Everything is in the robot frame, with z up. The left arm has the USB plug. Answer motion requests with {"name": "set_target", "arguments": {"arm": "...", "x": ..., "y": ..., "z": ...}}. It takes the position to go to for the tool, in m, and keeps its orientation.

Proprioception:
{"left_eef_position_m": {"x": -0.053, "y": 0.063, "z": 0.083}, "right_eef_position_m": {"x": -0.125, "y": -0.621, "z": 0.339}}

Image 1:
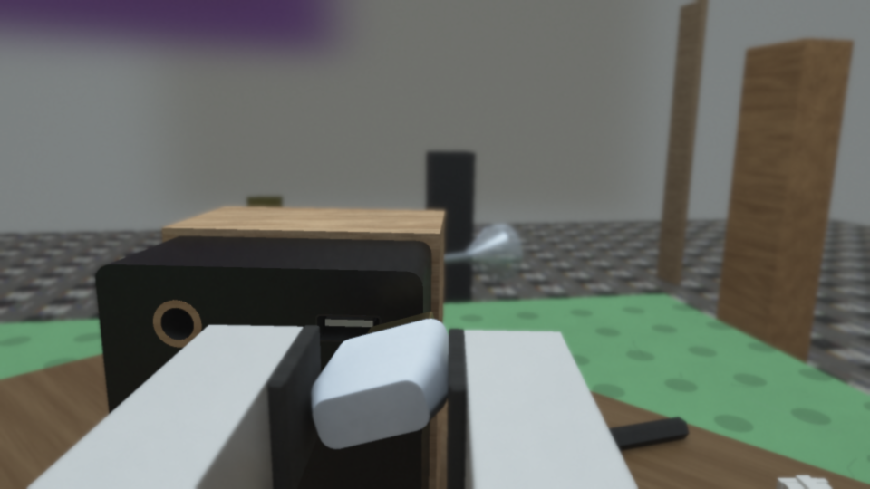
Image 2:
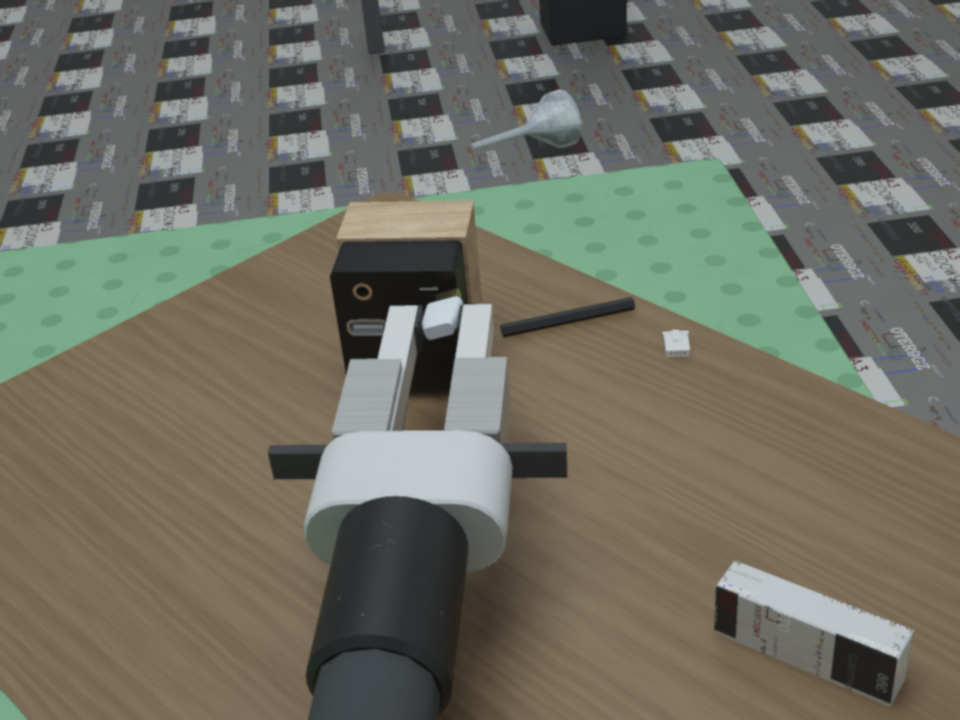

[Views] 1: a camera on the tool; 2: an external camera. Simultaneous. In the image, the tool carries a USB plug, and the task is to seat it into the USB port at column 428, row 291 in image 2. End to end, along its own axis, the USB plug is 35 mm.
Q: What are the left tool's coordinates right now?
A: {"x": -0.053, "y": 0.063, "z": 0.083}
